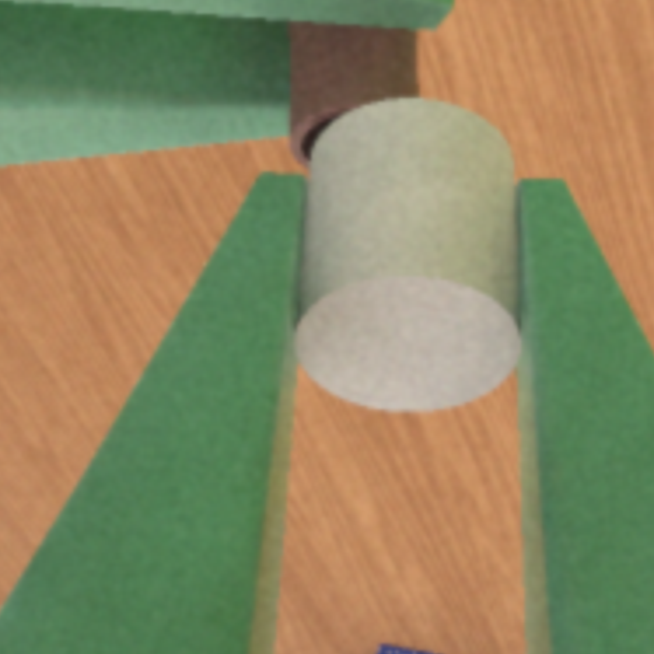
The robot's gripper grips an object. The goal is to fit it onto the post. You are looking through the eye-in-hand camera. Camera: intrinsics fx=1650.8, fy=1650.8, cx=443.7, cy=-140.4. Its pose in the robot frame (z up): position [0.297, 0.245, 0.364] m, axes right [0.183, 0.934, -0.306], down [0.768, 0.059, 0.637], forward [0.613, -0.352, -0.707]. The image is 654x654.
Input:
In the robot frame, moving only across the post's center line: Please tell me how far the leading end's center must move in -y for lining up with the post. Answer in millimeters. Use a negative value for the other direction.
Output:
4.4

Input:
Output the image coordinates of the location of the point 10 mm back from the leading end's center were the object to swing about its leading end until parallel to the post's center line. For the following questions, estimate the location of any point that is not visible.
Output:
[416, 273]

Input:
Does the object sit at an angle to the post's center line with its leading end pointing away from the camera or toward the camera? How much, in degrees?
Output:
8° away

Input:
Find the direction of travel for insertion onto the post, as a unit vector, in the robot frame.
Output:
[-0.15, -0.33, -0.93]

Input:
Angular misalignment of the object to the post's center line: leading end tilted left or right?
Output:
right

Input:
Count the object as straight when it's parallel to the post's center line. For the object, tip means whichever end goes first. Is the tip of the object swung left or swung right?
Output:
It's swung right.

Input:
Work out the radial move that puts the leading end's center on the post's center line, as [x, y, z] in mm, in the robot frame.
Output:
[-0.6, -4.4, 1.7]

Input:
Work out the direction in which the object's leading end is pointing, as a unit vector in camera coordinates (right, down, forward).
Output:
[0.00, -0.62, 0.78]

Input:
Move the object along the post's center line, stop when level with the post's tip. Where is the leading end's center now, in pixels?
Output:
[411, 141]

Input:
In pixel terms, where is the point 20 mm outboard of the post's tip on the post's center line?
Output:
[358, 367]

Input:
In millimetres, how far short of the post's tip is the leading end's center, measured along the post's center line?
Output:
2.4 mm

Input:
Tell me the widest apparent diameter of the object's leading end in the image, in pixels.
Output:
203

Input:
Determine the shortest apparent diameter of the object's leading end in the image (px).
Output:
135

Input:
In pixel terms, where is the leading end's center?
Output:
[412, 166]

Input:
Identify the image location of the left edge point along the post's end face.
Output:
[288, 147]

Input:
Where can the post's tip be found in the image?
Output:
[355, 145]

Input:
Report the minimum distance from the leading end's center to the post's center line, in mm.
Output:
4.8
